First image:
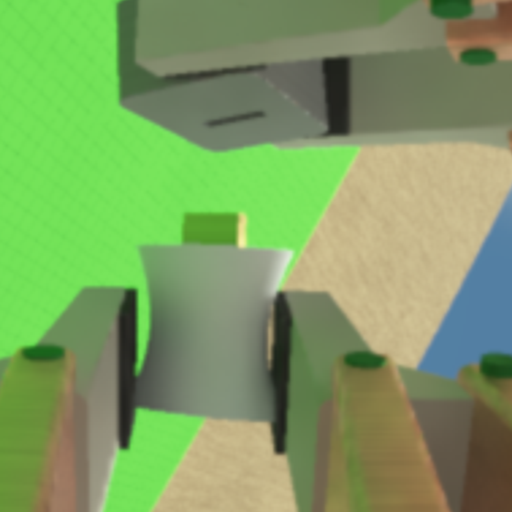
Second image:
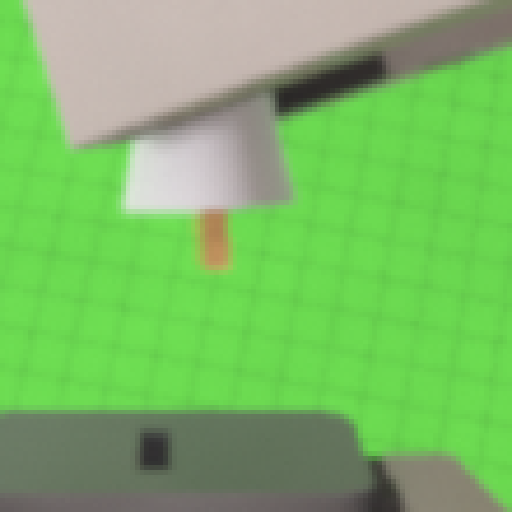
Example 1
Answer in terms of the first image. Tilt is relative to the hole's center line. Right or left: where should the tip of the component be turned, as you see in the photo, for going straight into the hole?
left
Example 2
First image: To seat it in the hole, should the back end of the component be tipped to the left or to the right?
right
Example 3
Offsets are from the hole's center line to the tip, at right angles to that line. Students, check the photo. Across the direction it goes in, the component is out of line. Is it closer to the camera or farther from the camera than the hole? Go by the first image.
Closer
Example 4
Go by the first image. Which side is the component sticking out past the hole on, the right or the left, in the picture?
left
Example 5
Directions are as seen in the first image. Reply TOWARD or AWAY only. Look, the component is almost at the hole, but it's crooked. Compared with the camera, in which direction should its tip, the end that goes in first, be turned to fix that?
AWAY
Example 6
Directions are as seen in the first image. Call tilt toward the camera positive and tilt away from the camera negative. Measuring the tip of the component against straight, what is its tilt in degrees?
+7°
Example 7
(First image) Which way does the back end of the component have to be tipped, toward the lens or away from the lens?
Toward the lens
